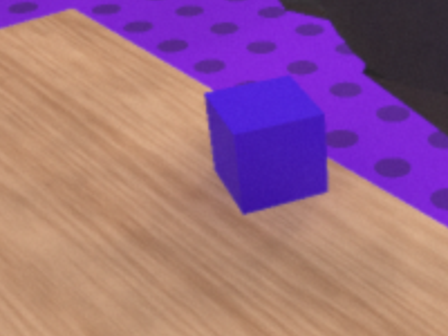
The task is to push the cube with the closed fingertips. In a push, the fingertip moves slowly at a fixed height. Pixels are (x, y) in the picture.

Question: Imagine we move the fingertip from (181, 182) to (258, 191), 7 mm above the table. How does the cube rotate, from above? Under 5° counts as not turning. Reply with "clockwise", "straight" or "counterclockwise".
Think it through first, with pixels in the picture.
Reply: In the picture, it goes mostly right.
The center of mass is at (267, 143). Projected to the push's height, it's at (269, 167).
The push's line passes below the center of mass.
Pushing right, below the center of mass, turns it counterclockwise.
Answer: counterclockwise
